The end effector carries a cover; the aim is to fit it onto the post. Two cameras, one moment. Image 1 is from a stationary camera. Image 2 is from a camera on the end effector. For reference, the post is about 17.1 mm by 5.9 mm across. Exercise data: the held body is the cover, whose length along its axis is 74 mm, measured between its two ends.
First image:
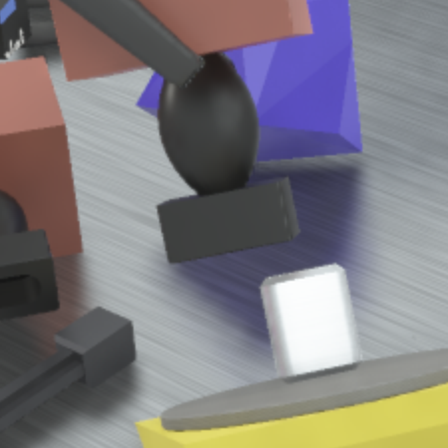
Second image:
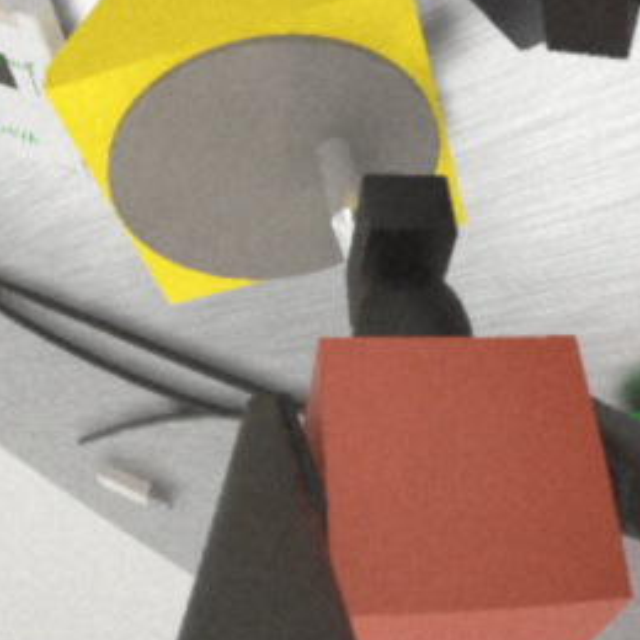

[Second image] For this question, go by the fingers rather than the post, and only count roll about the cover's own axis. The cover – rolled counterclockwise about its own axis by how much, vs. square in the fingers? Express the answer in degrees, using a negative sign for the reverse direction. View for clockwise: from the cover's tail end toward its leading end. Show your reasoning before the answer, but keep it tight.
Across its leading end, its midline runs from (353, 225) to (435, 226)
Square in the fingers, that would run from (353, 225) to (435, 226)
So it's rolled about 0°
=> 0

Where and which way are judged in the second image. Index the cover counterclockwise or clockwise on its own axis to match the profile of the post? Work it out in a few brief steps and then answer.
Across its leading end, its midline runs from (353, 225) to (435, 226)
Matched to the post, that would run from (353, 234) to (435, 216)
So it's rolled about 20° clockwise
=> counterclockwise

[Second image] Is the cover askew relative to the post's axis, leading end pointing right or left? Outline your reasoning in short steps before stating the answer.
Leading end at (394, 226)
50 mm back along its center line: (427, 501)
If it were straight, that would be at (459, 498)
The difference has a component of 32.0 px left
At about 7.49 px/mm, that's 32.0 / 7.49 = 4.3 mm
Its tail end leans asin(4.3 / 50) = 5° that way, so its leading end points right
=> right

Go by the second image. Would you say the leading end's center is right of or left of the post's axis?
right

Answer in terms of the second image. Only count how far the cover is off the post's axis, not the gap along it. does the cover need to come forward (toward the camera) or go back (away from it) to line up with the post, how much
back, 10.9 mm

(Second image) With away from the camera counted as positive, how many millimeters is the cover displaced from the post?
-10.9 mm

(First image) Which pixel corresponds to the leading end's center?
(235, 248)

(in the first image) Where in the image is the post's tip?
(301, 270)

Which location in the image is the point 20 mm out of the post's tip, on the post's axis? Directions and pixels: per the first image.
(280, 169)

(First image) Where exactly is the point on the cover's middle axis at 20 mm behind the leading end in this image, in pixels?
(214, 148)

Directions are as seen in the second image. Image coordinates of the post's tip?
(357, 246)

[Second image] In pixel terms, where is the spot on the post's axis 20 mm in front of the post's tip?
(376, 337)

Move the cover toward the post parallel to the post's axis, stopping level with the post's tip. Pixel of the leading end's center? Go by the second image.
(386, 196)

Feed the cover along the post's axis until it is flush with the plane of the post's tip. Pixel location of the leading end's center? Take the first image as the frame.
(241, 282)
